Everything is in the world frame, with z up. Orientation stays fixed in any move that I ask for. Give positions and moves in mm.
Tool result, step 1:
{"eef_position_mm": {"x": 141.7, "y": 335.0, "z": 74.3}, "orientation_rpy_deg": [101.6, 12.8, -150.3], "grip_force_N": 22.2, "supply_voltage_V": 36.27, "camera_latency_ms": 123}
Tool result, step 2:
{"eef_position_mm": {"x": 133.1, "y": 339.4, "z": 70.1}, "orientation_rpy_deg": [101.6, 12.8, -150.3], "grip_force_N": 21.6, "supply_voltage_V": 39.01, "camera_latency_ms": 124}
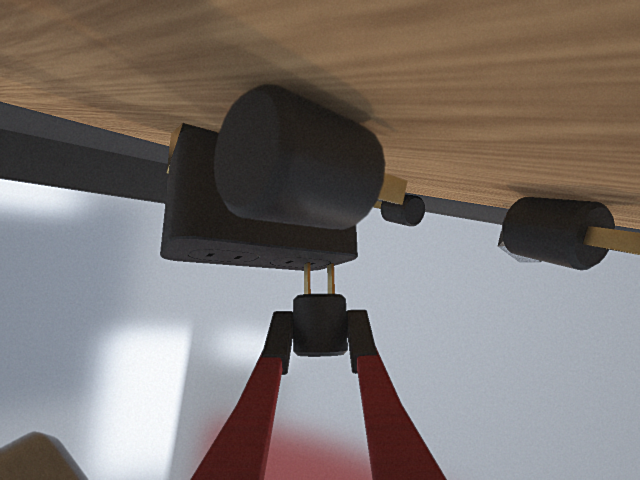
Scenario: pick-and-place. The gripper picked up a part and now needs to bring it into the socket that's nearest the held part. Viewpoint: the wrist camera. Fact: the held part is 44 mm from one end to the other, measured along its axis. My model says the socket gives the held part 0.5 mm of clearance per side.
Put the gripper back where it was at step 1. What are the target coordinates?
{"x": 141.7, "y": 335.0, "z": 74.3}

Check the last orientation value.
[101.6, 12.8, -150.3]

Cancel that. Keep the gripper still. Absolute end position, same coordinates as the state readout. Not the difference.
{"x": 133.1, "y": 339.4, "z": 70.1}
